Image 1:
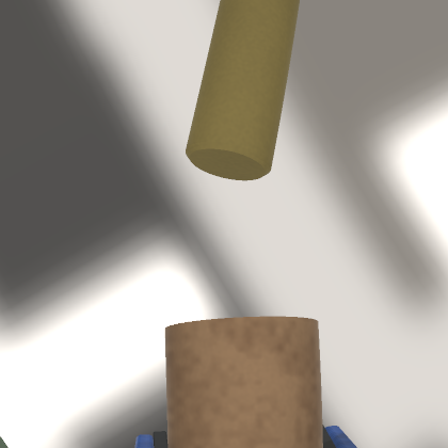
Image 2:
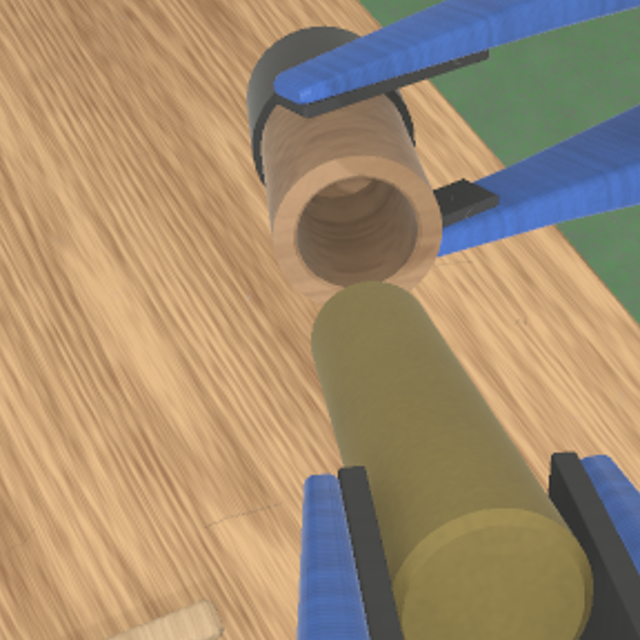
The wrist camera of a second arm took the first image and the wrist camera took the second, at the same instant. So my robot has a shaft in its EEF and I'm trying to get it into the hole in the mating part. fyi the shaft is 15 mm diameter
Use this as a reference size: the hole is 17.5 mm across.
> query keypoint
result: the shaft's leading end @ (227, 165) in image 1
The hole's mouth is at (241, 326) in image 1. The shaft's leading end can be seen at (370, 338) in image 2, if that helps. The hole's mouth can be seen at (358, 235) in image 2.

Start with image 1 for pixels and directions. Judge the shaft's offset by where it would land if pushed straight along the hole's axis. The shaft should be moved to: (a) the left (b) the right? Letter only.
b
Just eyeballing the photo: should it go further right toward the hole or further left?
It should go further right.
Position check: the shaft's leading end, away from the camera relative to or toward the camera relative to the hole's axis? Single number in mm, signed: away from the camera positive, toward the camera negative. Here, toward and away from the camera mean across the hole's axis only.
1.6
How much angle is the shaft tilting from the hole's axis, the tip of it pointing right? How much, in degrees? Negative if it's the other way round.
-15
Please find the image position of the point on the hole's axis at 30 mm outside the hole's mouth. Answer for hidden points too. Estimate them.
(230, 149)
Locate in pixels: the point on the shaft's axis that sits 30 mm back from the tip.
(255, 23)
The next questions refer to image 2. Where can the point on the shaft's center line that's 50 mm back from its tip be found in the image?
(441, 492)
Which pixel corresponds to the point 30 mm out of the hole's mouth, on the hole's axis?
(386, 342)
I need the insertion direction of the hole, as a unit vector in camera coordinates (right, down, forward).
[-0.02, -0.43, 0.90]
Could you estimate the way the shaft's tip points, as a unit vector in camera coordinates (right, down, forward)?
[-0.02, -0.18, 0.98]
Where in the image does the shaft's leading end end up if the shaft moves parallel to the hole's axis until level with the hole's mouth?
(346, 240)
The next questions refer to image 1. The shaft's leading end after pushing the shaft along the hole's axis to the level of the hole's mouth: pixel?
(236, 327)
